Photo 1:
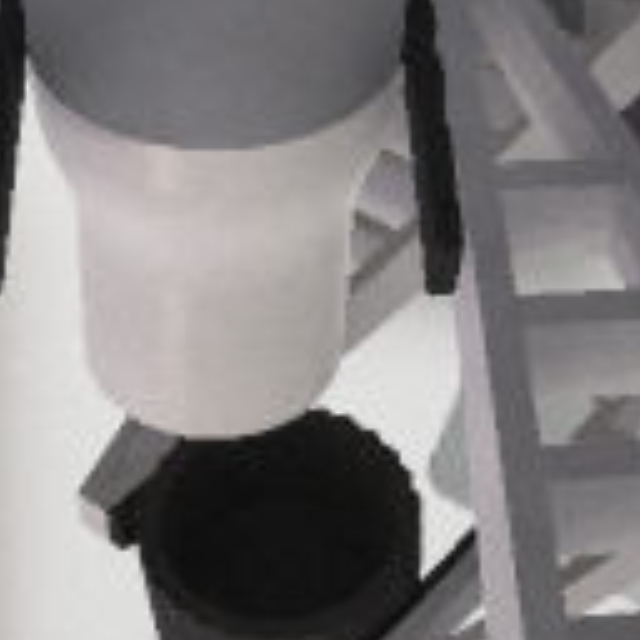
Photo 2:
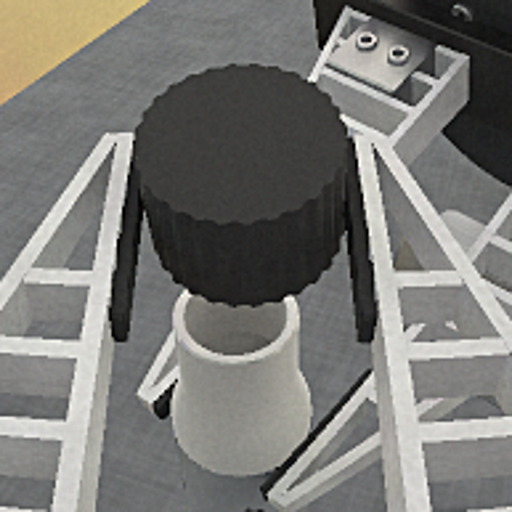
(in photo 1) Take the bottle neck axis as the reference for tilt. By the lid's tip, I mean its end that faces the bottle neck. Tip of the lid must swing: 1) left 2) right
2

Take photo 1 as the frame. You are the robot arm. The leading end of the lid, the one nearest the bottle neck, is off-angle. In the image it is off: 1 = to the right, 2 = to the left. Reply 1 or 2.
2

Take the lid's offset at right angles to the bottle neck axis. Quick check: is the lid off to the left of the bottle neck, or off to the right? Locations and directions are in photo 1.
It's off to the right.

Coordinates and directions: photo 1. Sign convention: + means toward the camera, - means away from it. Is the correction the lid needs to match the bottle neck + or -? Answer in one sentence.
The correction is +.

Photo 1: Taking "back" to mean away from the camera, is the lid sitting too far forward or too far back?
too far back

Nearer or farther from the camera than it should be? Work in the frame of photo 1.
farther

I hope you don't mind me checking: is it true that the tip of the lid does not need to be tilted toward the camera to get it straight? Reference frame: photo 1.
Yes

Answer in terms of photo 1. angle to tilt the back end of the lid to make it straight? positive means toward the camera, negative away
+7°
